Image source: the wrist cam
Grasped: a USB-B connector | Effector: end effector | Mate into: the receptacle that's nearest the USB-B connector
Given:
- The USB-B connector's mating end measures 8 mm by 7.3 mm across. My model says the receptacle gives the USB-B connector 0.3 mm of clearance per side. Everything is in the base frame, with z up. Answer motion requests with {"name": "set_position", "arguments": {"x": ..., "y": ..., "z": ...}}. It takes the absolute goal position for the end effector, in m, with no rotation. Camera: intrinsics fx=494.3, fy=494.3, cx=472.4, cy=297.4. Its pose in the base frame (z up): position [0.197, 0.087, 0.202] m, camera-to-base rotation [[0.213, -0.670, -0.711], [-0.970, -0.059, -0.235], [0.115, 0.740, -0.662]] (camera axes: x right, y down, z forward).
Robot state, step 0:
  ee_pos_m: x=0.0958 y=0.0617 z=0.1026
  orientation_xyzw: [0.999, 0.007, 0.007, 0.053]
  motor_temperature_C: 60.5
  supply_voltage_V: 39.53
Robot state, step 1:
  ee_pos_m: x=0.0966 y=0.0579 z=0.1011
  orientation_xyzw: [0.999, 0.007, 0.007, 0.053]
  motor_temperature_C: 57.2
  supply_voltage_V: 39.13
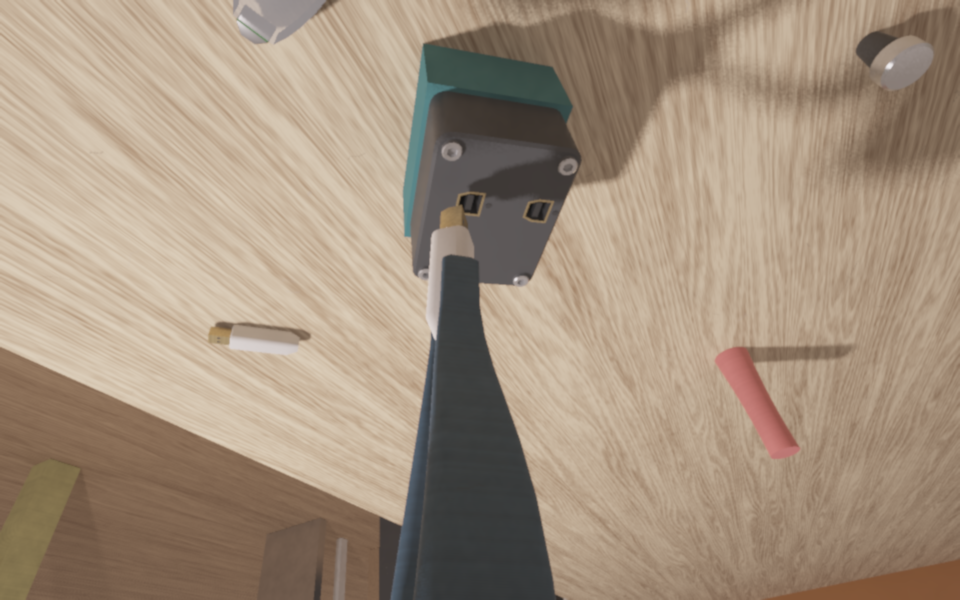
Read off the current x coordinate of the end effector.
0.0966

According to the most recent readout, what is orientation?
[0.999, 0.007, 0.007, 0.053]

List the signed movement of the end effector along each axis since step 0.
x=0.0008 y=-0.0038 z=-0.0015

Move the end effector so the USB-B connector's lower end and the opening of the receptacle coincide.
{"name": "set_position", "arguments": {"x": 0.0940, "y": 0.0508, "z": 0.0900}}
